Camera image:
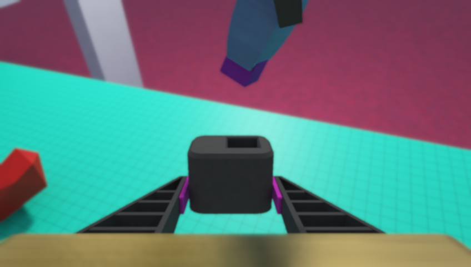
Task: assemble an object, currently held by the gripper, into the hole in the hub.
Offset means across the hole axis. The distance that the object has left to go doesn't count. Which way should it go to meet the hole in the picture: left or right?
Right
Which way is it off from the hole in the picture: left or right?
Left
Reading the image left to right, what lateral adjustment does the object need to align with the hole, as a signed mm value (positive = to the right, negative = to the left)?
+1.7 mm
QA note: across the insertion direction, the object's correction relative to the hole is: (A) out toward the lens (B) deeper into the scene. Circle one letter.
B
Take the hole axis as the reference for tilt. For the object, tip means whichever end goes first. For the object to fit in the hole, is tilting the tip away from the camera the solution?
No
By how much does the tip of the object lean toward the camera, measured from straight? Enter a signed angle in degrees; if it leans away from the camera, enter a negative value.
-16°
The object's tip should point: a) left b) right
b
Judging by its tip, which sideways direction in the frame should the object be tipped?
Right
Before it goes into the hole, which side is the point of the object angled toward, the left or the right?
It's angled toward the left.
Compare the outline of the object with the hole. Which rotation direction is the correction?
Counterclockwise
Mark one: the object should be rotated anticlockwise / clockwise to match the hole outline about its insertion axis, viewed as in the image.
anticlockwise
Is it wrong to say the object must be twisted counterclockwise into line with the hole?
No
